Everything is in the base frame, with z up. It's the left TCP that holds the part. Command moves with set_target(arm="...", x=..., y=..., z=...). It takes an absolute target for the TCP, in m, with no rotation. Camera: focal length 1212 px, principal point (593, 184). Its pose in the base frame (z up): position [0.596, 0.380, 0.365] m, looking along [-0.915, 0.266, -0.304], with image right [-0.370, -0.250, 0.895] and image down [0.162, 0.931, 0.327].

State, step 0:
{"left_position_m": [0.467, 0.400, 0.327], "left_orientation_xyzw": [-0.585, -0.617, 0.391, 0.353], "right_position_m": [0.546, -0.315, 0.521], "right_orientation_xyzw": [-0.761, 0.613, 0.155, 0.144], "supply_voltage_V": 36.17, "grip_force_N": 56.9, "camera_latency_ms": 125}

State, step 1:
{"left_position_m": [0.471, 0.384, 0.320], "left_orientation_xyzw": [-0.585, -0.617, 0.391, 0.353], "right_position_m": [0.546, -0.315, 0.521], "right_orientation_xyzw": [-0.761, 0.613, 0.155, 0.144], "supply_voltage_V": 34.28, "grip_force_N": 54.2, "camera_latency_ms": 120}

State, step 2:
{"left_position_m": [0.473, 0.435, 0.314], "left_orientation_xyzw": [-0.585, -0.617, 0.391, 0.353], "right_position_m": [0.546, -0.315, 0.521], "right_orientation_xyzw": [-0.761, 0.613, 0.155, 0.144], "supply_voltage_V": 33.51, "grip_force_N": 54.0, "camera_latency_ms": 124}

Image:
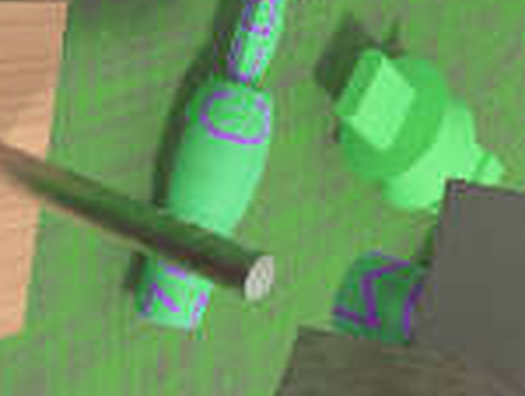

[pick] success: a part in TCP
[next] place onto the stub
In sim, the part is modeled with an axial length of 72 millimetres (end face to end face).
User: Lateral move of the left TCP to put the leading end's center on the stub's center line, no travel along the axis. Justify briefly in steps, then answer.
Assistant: Now at [0.473, 0.435, 0.314]
Move by [0.006, 0.000, 0.000]
x: 0.473 + 0.006 = 0.479
y: 0.435 + 0.000 = 0.435
z: 0.314 + 0.000 = 0.314
Final answer: set_target(arm="left", x=0.479, y=0.435, z=0.314)
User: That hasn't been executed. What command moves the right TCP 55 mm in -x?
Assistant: set_target(arm="right", x=0.491, y=-0.315, z=0.521)
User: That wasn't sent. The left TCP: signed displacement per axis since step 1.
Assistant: [0.002, 0.051, -0.006]
